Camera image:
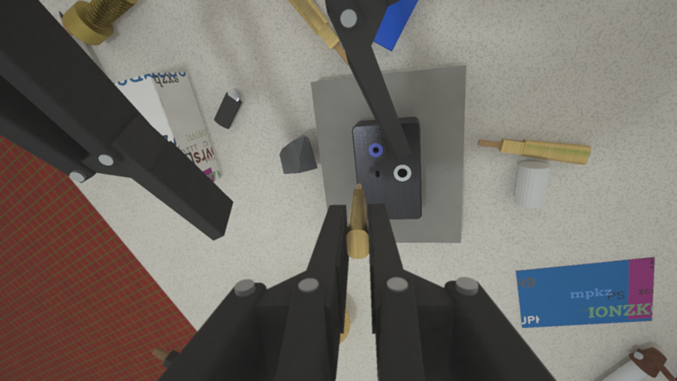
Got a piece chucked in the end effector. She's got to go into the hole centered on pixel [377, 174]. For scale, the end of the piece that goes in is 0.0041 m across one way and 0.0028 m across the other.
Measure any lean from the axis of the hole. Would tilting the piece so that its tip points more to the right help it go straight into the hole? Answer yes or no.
yes
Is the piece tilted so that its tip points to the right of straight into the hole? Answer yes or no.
no
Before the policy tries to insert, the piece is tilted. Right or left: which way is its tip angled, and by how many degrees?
Left, 7 degrees
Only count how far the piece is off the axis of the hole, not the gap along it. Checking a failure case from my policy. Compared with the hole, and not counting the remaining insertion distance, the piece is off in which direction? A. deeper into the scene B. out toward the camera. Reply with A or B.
A
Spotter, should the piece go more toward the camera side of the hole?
Yes
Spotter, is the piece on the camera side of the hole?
No
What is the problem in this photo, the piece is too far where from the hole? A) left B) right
A
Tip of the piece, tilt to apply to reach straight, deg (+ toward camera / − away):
3°
